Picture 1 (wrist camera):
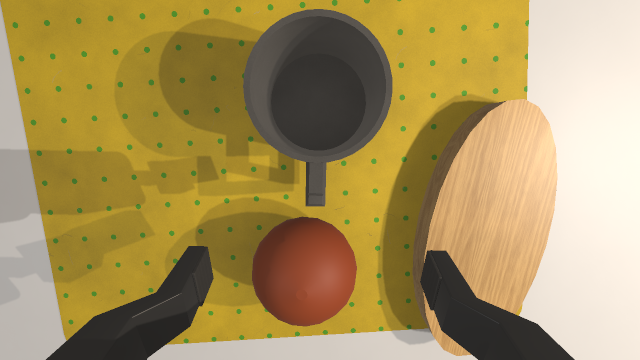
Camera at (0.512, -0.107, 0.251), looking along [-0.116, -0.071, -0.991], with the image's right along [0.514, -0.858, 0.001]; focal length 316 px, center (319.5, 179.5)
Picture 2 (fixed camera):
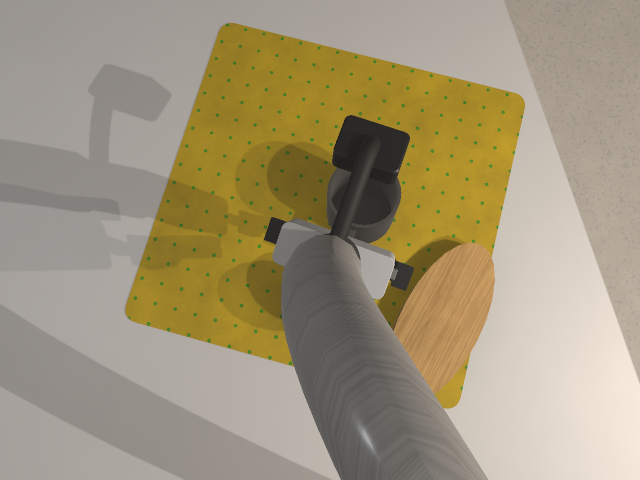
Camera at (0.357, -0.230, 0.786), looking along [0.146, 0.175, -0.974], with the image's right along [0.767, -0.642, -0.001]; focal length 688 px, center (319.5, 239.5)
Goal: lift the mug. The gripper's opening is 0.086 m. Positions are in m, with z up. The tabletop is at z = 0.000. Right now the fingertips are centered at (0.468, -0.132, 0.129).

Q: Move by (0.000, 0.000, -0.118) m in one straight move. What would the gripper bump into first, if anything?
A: The ball

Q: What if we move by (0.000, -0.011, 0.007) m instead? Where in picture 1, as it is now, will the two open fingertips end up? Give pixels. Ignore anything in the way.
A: (230, 284) and (453, 288)

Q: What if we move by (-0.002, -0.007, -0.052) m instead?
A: (250, 235) and (401, 238)

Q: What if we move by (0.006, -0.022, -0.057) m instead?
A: (281, 235) and (428, 237)

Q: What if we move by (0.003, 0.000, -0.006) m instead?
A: (219, 251) and (423, 254)
